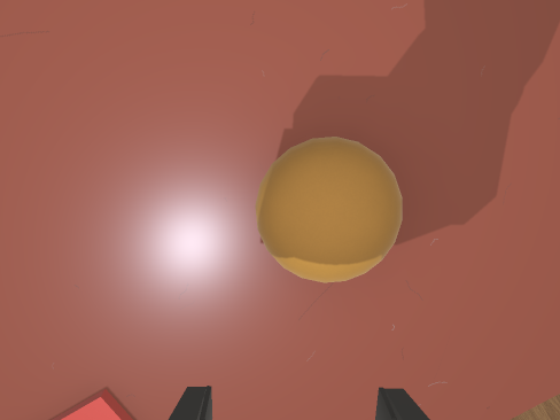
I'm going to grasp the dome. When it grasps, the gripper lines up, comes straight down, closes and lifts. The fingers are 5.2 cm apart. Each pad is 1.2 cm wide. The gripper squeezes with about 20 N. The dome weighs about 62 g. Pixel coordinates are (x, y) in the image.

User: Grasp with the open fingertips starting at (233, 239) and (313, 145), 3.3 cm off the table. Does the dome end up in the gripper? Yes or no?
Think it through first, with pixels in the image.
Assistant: Way in: clear.
Between the pads: nothing. They close 0.7 cm short of it.
Answer: No
